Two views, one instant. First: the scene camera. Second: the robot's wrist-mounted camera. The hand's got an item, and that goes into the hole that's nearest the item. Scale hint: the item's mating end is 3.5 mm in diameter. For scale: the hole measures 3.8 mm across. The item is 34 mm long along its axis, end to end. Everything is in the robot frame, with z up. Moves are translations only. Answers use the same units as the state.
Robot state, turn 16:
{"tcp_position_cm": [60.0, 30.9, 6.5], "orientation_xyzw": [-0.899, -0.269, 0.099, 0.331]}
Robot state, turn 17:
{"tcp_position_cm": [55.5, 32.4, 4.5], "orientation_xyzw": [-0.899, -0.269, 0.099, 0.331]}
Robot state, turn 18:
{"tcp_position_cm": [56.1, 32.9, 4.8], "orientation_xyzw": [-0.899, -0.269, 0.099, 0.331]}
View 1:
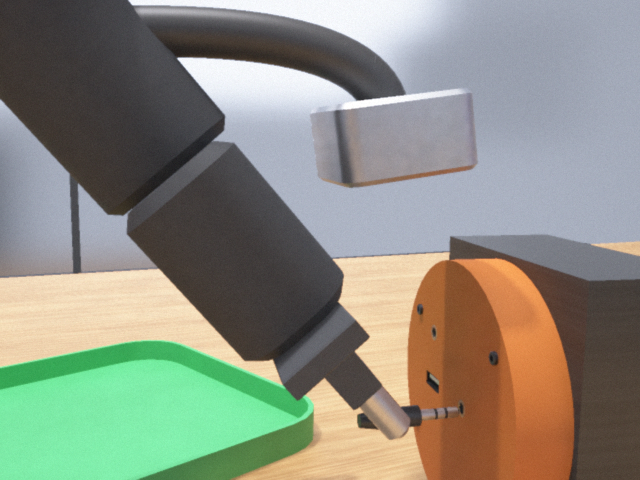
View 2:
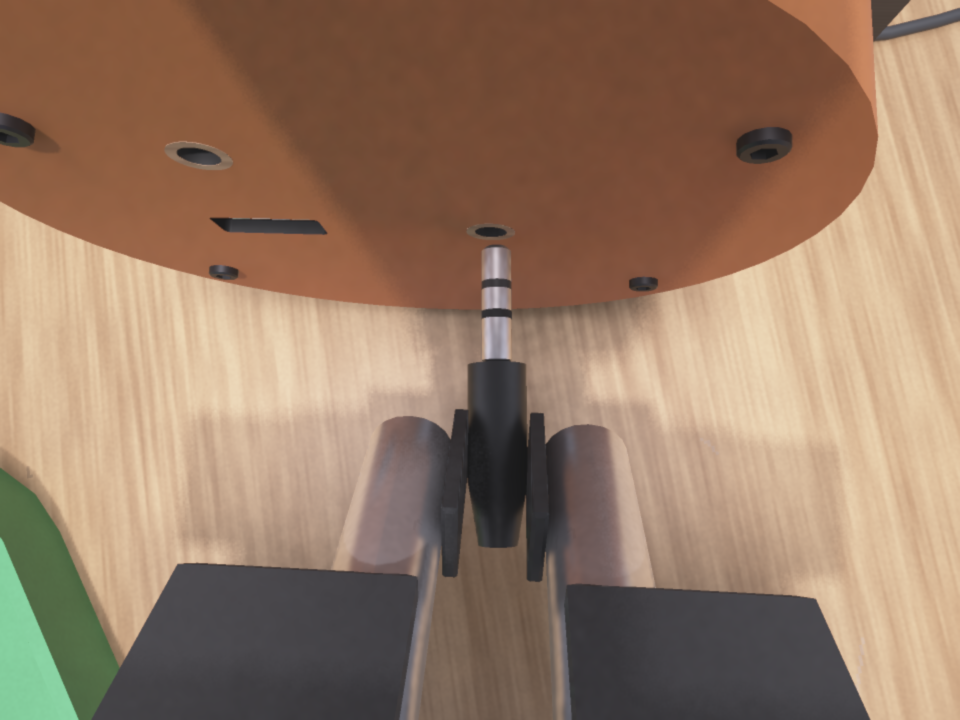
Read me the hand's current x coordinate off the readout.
56.1
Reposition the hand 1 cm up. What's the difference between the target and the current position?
[0.0, 0.0, 1.0]
